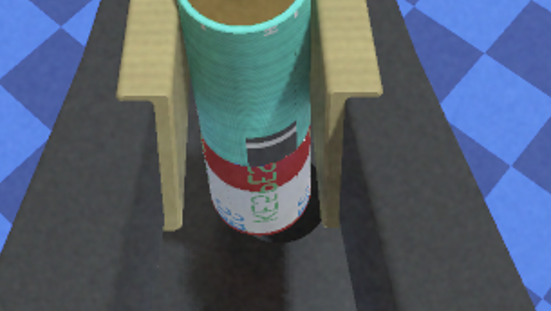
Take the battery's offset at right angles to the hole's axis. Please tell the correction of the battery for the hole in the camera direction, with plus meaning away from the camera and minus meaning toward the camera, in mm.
+3.1 mm
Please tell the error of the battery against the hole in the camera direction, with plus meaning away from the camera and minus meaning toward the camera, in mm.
-3.1 mm
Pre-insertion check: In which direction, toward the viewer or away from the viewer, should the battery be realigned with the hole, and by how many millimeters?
Away from the viewer, 3.1 mm
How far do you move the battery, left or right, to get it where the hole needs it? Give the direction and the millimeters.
3.5 mm right
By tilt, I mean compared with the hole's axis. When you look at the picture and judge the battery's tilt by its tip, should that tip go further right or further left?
The tip should go further left.
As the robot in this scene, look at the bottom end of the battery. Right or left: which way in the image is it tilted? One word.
right
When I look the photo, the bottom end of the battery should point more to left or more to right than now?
left
